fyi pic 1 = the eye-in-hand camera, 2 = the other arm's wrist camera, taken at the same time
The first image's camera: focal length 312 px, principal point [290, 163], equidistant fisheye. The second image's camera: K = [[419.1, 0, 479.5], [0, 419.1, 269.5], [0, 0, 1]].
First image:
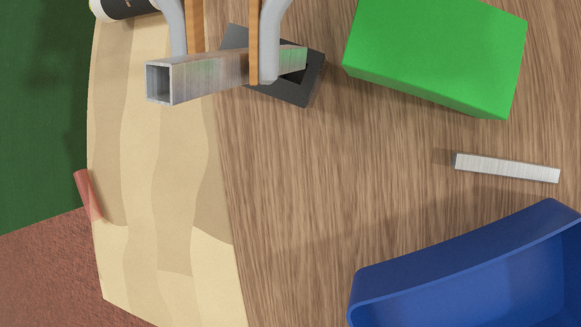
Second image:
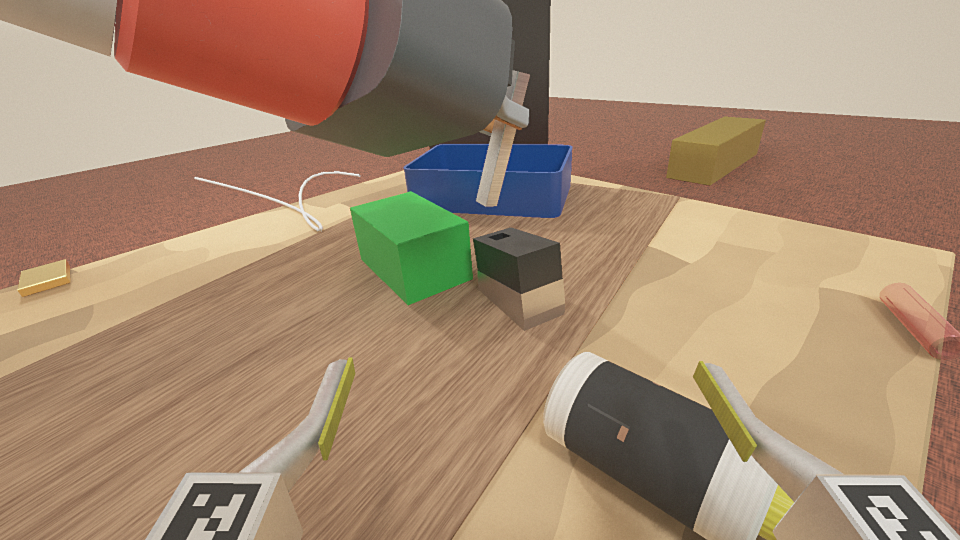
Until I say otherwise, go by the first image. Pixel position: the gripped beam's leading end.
[295, 56]

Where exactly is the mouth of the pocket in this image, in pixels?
[293, 70]

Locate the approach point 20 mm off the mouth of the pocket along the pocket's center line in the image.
[289, 67]

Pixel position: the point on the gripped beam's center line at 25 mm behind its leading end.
[267, 61]

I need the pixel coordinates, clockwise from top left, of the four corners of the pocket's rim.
[287, 56], [308, 63], [300, 85], [279, 77]

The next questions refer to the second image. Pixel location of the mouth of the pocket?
[499, 236]

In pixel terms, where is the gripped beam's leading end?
[486, 203]

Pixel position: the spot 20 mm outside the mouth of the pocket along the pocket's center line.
[495, 206]

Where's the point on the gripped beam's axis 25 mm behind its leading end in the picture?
[495, 164]

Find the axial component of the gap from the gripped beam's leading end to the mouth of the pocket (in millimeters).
23.2

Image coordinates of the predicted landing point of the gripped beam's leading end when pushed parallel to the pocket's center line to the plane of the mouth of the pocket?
[491, 238]

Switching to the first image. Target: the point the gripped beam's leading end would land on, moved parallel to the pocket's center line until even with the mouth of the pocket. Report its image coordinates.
[300, 62]

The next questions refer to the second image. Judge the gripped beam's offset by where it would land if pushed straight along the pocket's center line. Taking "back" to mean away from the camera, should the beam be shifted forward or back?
back

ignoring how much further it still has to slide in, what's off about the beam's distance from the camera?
it's too close

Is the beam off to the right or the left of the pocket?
It's off to the left.

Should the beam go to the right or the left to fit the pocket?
It should go to the right.

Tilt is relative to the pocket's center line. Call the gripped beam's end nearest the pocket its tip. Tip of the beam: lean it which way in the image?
Right

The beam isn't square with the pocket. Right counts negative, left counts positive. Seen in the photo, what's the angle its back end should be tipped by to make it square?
21°

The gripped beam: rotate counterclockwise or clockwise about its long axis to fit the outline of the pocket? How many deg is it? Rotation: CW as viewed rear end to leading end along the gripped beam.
11° clockwise

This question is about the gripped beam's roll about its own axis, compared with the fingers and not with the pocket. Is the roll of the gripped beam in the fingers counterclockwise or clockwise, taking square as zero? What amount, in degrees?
3° clockwise

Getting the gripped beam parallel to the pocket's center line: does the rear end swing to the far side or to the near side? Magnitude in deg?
5° to the far side

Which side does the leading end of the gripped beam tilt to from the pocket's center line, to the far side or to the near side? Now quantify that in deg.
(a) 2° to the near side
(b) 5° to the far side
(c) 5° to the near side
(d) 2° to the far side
b

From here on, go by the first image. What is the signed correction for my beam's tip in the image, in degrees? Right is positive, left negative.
-19°

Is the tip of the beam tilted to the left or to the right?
The tip is tilted to the right.
